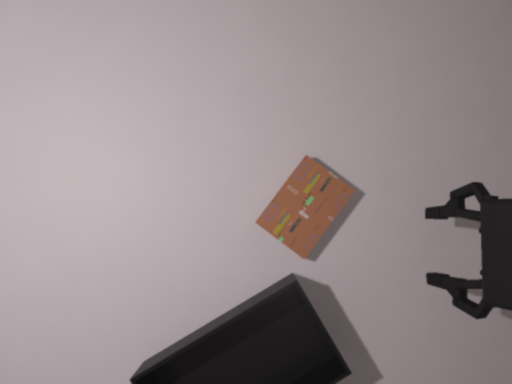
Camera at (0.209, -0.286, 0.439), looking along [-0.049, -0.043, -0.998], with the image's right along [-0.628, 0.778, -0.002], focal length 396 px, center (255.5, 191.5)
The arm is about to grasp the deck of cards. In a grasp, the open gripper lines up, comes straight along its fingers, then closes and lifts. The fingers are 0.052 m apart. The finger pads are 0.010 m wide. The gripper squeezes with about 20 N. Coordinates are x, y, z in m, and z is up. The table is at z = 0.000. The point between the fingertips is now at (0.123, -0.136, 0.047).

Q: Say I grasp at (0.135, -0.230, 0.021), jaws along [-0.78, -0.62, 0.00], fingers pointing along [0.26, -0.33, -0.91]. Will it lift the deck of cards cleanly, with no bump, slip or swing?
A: No
